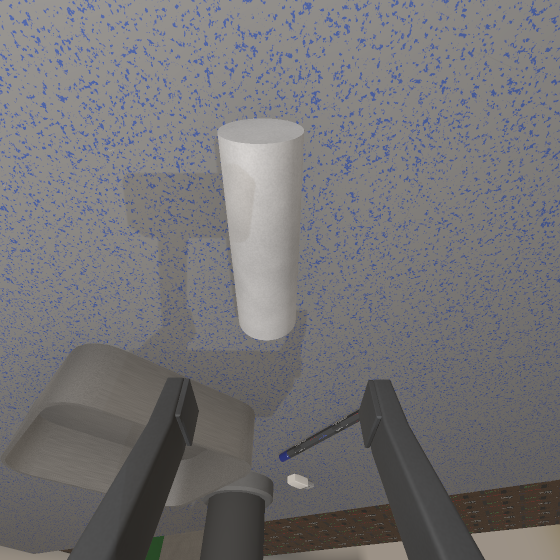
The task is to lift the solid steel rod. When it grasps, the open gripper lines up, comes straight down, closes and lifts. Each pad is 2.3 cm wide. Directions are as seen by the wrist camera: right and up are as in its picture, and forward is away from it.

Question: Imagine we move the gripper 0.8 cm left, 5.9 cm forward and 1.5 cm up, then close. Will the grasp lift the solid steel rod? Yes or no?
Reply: No

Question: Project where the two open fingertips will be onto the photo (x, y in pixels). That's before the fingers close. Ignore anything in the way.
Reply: (208, 331) and (323, 333)

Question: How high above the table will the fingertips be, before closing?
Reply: 3.4 cm

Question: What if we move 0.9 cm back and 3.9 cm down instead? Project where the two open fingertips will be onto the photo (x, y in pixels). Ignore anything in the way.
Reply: (188, 510) and (368, 512)

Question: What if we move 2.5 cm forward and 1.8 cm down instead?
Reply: (208, 416) and (349, 417)

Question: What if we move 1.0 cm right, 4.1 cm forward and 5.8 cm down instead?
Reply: (234, 479) and (362, 481)

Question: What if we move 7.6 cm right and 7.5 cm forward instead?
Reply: (350, 352) and (456, 353)

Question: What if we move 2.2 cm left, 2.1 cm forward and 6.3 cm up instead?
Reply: (158, 238) and (302, 239)

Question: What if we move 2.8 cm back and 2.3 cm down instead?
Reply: (170, 502) and (385, 504)

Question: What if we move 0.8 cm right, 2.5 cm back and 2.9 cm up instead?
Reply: (199, 331) and (408, 333)
